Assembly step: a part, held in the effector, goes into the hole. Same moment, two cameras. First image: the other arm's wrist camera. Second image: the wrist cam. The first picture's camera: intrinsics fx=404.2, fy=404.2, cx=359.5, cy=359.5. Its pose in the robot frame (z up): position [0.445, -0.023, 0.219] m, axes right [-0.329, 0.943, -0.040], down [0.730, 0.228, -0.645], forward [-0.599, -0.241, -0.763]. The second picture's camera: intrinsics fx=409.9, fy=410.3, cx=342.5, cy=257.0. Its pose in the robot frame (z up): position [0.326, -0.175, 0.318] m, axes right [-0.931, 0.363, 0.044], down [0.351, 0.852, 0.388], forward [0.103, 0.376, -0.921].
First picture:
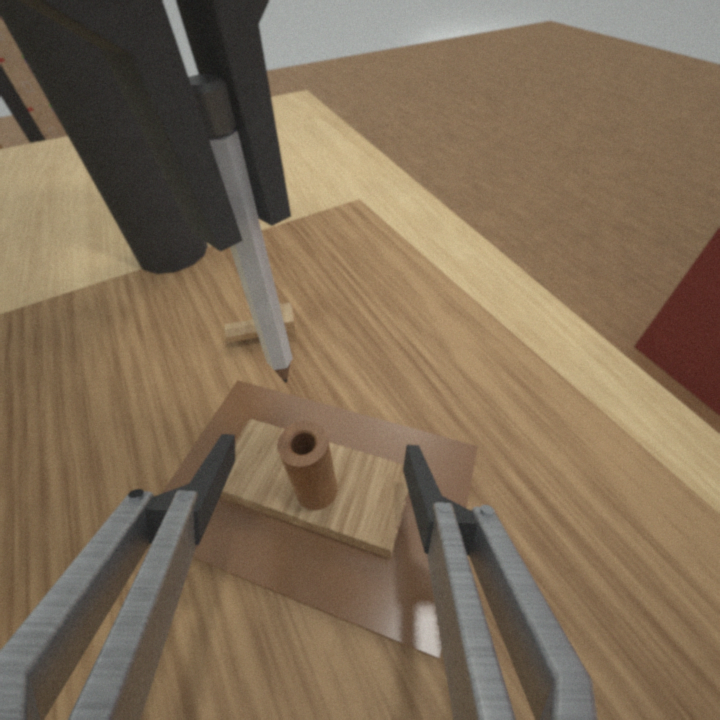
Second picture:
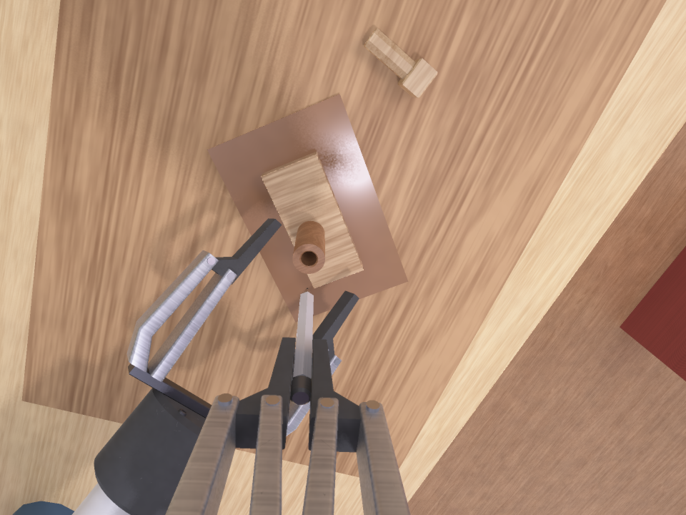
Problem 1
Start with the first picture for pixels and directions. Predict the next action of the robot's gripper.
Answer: It's lined up and straight, so push it straight in.

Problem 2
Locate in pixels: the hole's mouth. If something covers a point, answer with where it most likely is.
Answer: (302, 442)

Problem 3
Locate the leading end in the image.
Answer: (285, 381)

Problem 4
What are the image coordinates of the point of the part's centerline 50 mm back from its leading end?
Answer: (251, 260)

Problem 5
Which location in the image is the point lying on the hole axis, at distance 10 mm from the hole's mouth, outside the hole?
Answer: (299, 430)

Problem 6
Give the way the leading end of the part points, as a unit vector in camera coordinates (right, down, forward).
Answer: [0.03, 0.65, 0.76]

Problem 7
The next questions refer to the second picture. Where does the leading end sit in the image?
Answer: (307, 288)

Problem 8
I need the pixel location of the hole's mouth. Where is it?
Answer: (308, 259)

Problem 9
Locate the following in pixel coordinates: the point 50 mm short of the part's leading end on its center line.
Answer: (304, 338)

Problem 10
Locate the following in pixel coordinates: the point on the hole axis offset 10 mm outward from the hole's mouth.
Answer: (308, 265)

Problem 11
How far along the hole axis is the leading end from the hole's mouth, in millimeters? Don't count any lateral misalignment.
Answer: 42.2 mm

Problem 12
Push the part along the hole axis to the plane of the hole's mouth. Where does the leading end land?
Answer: (309, 259)

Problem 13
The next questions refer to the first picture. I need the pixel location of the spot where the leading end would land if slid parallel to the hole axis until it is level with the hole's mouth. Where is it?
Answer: (303, 442)

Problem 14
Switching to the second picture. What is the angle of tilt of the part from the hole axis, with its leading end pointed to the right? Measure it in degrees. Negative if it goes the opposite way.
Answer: 0
